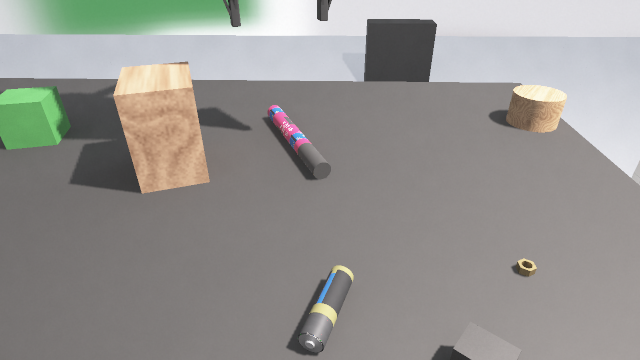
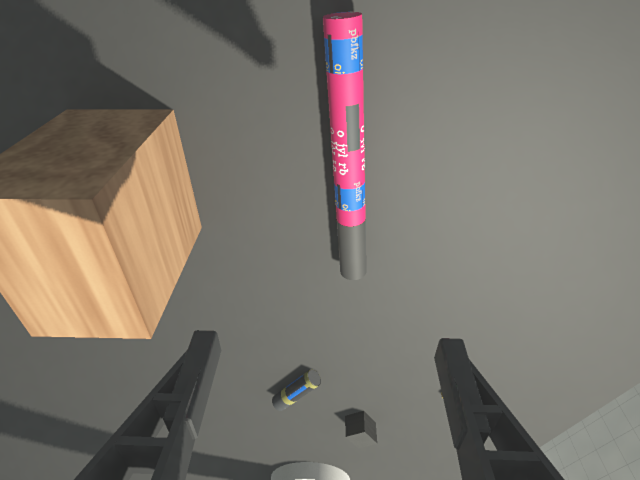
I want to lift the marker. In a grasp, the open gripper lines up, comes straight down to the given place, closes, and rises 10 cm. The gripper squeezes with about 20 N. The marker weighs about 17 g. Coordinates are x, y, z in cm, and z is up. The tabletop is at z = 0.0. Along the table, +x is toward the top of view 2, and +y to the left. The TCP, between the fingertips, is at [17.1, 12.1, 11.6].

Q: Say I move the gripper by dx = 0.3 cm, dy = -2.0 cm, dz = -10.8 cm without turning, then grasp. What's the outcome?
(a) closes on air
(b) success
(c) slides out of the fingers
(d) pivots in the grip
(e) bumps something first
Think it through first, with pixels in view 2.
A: Open fingertips: [305, 167] and [435, 170]
Their height above the table: 0.7 cm
Way in: clear.
The fingers overlap it by 0.9 cm from their tips.
Width at the pads: 1.5 cm
Once gripped, the pads press on it head-on.
Weight: about 17 g
Center of mass: [349, 170], 0.1 cm horizontally from the middle of where it's gripped
The pads can hold that.
Answer: b

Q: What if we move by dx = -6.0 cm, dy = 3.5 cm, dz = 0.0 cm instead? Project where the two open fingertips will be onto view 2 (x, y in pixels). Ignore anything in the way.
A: [157, 433] and [321, 440]

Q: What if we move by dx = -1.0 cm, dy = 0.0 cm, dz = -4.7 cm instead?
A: [249, 264] and [409, 268]
